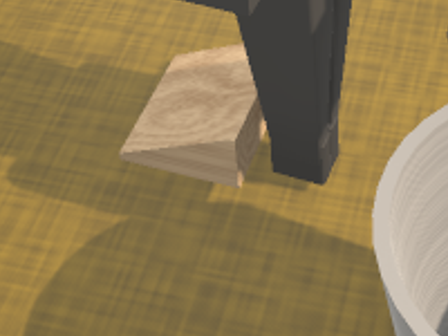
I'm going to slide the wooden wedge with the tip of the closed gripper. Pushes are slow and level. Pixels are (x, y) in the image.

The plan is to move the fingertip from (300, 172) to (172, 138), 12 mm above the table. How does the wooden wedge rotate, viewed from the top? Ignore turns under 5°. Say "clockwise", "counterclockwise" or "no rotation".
clockwise
